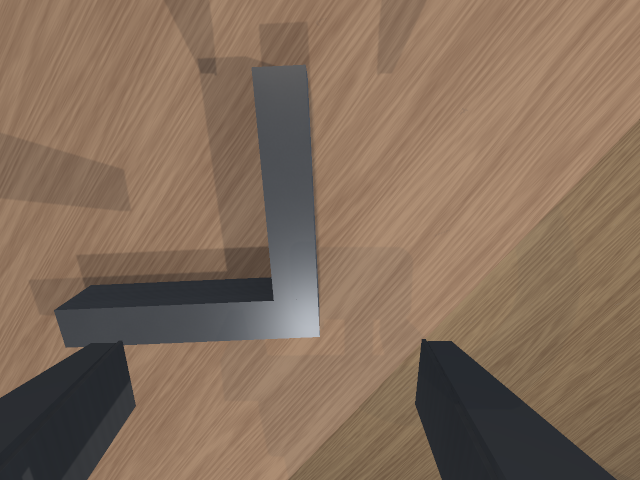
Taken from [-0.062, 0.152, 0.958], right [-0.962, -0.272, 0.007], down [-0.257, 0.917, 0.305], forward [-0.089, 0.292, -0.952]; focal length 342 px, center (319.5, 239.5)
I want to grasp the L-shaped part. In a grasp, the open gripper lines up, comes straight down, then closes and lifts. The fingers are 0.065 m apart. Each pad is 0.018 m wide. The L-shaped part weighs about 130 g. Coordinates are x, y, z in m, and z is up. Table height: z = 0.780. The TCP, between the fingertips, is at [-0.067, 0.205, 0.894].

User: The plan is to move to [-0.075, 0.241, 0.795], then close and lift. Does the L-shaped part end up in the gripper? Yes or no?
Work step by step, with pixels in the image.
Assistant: Open fingertips: [234, 304] and [355, 303]
Their height above the table: 0.015 m
Way in: a finger hits the L-shaped part at [224, 302].
Answer: No
